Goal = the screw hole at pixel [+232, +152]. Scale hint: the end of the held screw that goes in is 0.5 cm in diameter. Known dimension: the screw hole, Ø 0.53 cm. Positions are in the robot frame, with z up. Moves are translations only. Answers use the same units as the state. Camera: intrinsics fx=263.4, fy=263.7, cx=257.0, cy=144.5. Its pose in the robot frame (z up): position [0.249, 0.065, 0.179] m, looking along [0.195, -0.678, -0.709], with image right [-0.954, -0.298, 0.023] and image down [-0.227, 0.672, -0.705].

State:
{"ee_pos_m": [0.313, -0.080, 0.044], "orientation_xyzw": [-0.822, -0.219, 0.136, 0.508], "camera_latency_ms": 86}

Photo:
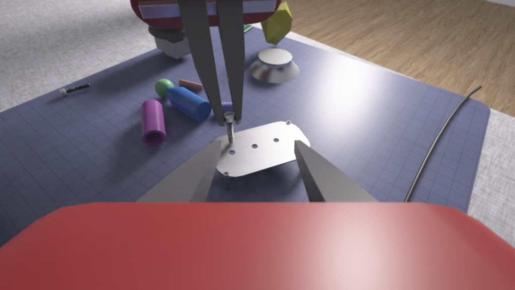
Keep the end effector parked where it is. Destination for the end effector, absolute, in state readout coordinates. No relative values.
[0.313, -0.080, 0.044]

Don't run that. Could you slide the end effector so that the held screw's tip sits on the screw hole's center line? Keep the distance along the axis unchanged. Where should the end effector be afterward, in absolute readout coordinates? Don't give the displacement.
[0.308, -0.070, 0.044]
